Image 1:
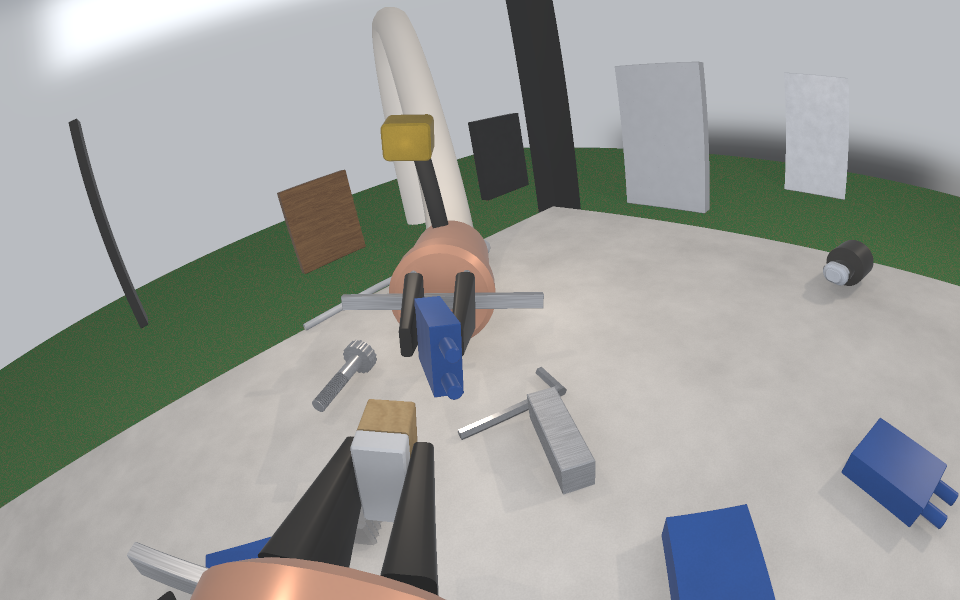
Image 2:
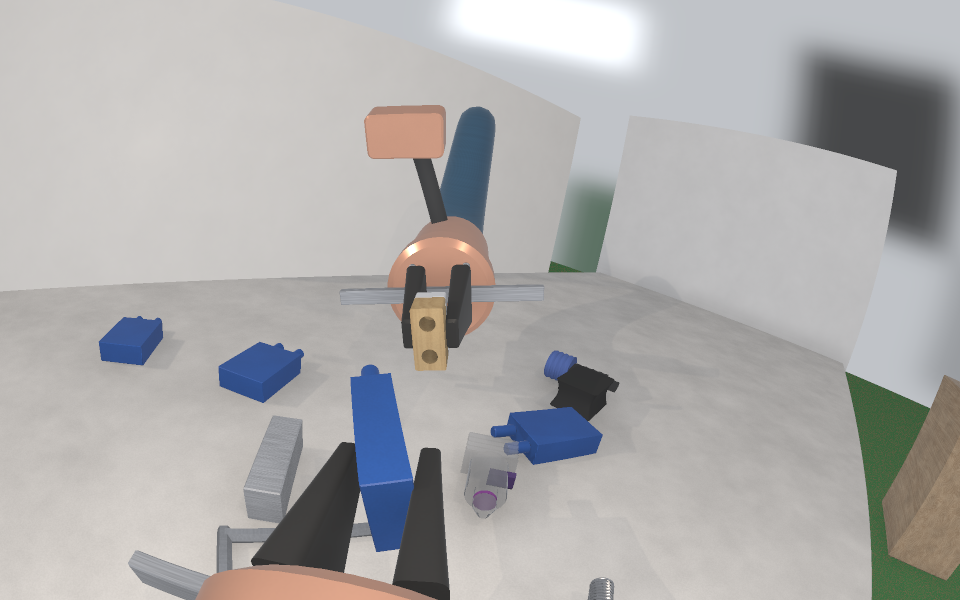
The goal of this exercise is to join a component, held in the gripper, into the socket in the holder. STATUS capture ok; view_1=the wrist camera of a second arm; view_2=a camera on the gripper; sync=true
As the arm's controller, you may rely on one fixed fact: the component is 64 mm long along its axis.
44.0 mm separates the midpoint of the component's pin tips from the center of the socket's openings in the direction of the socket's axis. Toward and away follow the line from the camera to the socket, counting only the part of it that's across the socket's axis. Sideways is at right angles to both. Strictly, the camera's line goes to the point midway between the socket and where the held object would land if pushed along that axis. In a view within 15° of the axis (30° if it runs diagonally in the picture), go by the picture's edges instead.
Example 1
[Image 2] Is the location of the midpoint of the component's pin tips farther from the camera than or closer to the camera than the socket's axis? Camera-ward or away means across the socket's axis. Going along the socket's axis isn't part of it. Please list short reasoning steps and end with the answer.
Image 2: tip at (372, 388), socket at (428, 340)
Image 1: tip at (454, 375), socket at (394, 439)
Let g be the gap along the axis, d the offset away from image 2's camera, and s the offset to the right in image 2
s ≈ -17.1 mm
In image 2 it looks 24.5 mm out along the axis: 0.45 g + 0.89 d + 0.08 s = 24.5
In image 1 it looks 33.0 mm out along the axis: 0.67 g - 0.6 d - 0.44 s = 33.0
Solving: g = 44.1 mm, d = 6.8 mm
So: farther
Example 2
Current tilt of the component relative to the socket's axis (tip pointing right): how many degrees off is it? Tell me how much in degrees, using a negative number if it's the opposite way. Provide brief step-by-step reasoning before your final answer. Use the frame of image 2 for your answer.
Tip at (372, 388)
50 mm back along its center line: (386, 484)
If it were straight, that would be at (338, 473)
The difference has a component of 48.6 px right
At about 3.23 px/mm, that's 48.6 / 3.23 = 15.0 mm
Its rear end leans asin(15.0 / 50) = 17° that way, so its tip points left
So: -17
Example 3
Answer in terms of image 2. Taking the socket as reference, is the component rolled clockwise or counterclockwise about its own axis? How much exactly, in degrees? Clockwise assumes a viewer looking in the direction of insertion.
3 degrees clockwise
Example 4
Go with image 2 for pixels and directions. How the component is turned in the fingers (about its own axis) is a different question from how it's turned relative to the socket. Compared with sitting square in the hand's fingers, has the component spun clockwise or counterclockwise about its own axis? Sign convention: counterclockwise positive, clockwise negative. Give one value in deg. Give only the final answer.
-1
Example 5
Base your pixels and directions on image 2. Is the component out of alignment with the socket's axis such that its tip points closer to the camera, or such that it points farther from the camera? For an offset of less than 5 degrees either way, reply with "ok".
ok
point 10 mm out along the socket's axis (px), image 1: (399, 421)
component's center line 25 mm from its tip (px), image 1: (442, 353)
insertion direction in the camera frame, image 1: [0.01, 0.38, -0.93]
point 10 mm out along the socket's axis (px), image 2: (426, 350)
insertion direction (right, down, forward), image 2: [-0.01, -0.35, 0.94]
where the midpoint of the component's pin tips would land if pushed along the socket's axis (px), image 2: (391, 341)
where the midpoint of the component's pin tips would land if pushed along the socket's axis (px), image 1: (447, 442)
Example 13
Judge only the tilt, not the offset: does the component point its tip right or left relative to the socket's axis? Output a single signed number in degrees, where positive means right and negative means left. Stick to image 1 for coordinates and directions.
15
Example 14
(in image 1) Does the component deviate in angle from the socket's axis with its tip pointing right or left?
right
